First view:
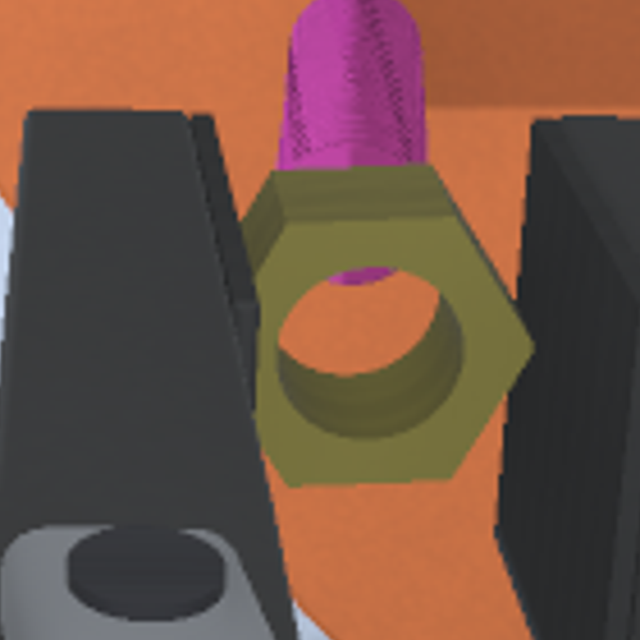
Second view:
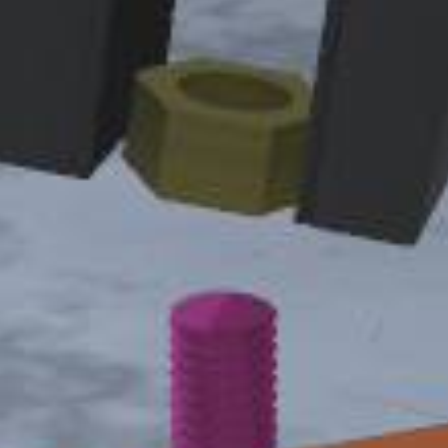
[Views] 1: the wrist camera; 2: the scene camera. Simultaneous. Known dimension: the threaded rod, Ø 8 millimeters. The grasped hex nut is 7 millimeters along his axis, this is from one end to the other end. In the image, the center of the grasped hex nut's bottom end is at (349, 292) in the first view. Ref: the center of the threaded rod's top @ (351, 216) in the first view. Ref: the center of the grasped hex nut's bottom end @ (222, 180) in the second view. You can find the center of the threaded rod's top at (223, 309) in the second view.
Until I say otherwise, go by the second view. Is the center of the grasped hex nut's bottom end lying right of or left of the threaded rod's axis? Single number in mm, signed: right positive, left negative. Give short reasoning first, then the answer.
Leading end at (222, 180), threaded rod at (223, 309)
Gap along the axis ≈ 9.8 mm
Pushed straight on, it lands at (223, 308)
Its miss has a component of 0.4 px right
Scale that way ≈ 13.83 px/mm
Offset = 0.4 / 13.83 = 0.0 mm
So: 0.0
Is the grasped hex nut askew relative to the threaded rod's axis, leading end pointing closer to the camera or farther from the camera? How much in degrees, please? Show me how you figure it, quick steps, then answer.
If it were straight, the grasped hex nut would be seen about 71° from end-on
It's seen about 70° from end-on
Its tail end leans 71 - 70 = 1° closer to the camera, so its leading end points farther from the camera
So: Farther, 1°
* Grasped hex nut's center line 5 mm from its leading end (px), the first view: (364, 337)
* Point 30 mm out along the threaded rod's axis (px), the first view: (345, 501)
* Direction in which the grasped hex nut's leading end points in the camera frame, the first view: [-0.02, -0.34, 0.94]
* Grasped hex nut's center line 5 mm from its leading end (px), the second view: (231, 115)
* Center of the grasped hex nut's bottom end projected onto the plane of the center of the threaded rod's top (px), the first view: (351, 213)
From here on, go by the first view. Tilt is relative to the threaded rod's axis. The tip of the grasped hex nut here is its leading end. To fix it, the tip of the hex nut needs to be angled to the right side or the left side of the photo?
It needs to be angled to the right side.
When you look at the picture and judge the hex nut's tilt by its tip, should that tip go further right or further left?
The tip should go further right.
